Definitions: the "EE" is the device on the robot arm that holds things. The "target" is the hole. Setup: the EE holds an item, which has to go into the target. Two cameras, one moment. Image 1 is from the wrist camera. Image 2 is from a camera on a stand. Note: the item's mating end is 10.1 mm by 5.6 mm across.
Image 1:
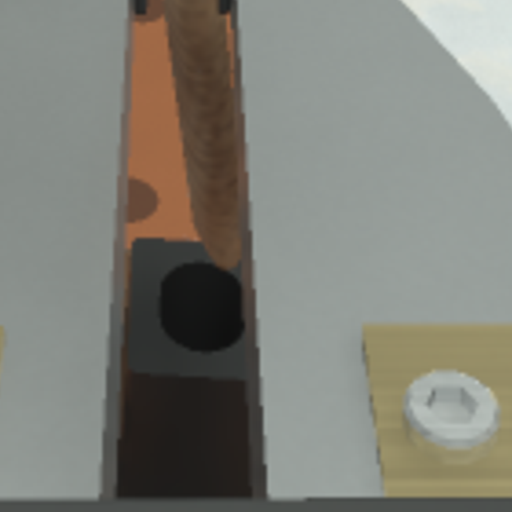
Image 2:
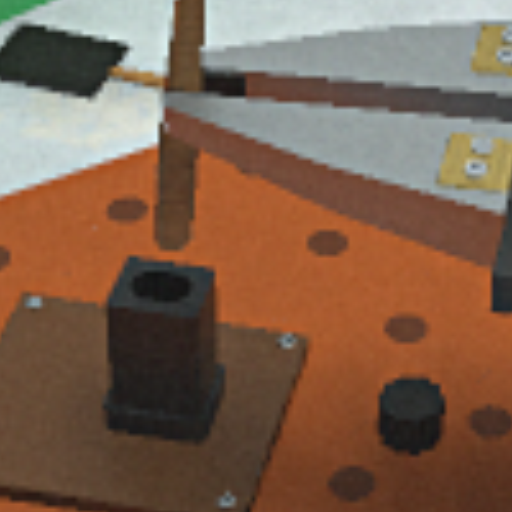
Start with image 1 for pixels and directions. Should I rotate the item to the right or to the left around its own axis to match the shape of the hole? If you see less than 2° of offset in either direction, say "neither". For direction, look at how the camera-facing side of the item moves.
left

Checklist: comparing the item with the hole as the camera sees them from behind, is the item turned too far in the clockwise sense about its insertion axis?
No

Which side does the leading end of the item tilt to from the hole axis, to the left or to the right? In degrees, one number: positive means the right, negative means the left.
10

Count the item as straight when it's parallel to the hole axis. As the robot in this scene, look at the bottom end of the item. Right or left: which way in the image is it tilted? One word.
right

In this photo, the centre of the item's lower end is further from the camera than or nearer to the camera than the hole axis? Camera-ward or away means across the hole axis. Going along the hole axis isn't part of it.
nearer

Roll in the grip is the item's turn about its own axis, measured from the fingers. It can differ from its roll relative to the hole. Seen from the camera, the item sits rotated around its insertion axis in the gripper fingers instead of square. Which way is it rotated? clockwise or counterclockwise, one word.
counterclockwise

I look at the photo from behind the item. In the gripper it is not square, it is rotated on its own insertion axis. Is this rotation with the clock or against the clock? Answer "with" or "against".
against

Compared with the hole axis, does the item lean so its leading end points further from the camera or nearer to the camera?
further

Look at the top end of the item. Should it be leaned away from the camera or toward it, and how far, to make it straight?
Away from the camera, 9 degrees

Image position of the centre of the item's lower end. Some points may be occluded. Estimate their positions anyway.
[222, 250]

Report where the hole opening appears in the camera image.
[202, 305]

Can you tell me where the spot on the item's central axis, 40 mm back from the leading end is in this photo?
[197, 37]

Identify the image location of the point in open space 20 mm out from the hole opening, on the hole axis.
[217, 199]

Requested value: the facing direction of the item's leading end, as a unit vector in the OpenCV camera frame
[0.09, 0.78, 0.62]

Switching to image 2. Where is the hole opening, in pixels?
[161, 286]

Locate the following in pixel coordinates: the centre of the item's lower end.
[171, 245]

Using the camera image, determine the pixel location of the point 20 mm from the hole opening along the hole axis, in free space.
[159, 228]

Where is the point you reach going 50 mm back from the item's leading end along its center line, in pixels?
[180, 121]

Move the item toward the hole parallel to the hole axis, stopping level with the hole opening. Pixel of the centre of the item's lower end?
[173, 284]

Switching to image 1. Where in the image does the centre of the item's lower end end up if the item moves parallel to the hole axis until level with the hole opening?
[211, 322]

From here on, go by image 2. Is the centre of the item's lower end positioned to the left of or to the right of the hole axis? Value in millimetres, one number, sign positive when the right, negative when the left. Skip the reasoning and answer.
3.1
